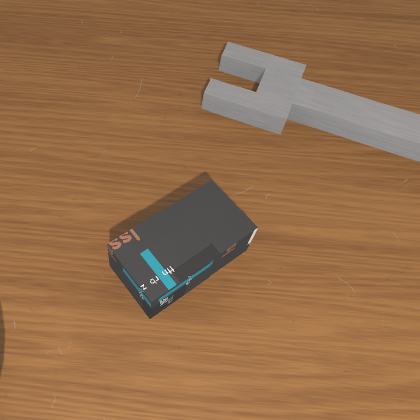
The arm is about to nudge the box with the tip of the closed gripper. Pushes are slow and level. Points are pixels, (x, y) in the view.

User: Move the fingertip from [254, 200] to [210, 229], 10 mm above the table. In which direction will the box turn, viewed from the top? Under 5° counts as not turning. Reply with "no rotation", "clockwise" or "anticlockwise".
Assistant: no rotation

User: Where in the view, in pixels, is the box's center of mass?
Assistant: [181, 247]

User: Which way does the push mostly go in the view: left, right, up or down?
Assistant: left
